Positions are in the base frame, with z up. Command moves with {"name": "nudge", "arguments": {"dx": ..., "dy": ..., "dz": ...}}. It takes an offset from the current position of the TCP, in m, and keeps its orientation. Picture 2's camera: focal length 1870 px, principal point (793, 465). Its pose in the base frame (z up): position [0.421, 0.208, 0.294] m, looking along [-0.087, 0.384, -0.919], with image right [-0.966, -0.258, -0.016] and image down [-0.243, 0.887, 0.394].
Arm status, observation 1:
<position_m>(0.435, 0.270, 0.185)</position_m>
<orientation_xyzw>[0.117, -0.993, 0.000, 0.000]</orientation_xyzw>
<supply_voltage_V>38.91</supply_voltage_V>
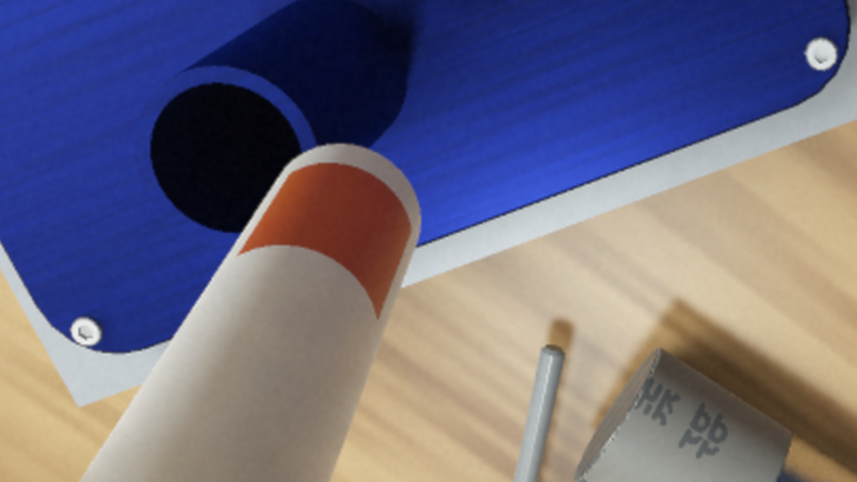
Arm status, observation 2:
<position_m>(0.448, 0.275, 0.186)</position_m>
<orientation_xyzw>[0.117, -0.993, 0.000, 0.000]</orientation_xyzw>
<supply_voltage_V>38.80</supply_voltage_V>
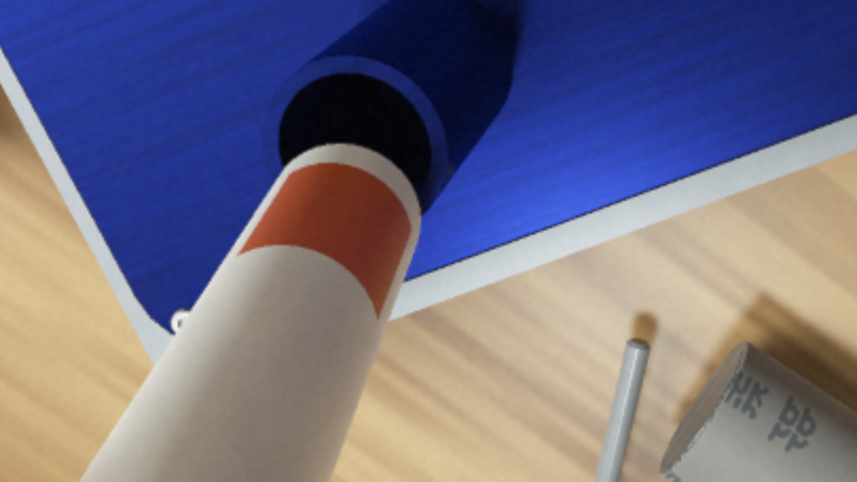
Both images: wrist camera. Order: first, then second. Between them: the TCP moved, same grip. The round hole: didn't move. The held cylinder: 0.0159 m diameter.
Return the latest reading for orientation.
[0.117, -0.993, 0.000, 0.000]
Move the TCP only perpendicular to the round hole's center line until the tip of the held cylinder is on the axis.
{"name": "nudge", "arguments": {"dx": 0.001, "dy": -0.006, "dz": 0.000}}
